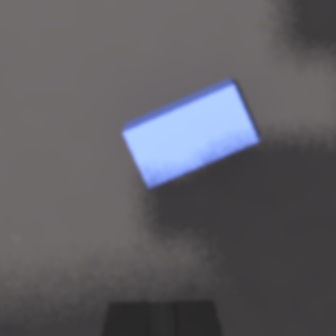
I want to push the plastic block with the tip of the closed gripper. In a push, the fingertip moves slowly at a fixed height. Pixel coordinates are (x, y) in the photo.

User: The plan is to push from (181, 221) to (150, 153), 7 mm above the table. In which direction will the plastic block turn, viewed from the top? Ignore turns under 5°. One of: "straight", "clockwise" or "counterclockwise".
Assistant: clockwise
